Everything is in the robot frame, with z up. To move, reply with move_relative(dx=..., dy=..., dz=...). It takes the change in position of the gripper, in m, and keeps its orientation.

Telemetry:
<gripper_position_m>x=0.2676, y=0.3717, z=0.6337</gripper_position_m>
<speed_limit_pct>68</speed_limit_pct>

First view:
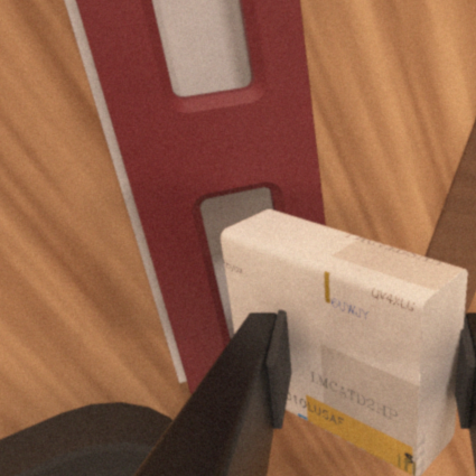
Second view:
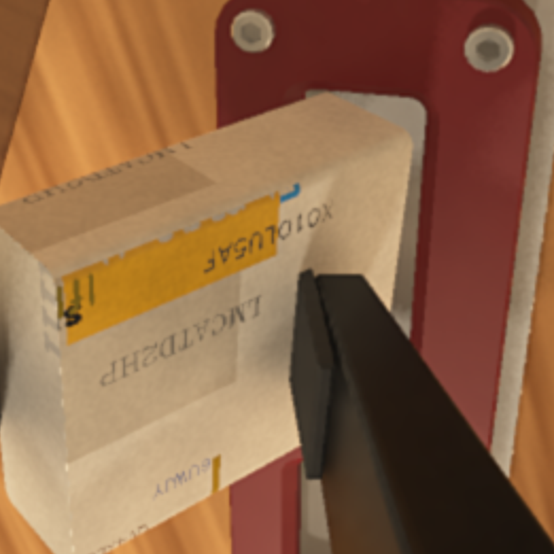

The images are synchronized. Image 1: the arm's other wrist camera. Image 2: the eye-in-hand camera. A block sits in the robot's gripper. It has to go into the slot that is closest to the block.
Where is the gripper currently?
x=0.2676, y=0.3717, z=0.6337

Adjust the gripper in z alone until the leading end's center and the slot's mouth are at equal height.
move_relative(dx=0.0000, dy=0.0000, dz=-0.0065)
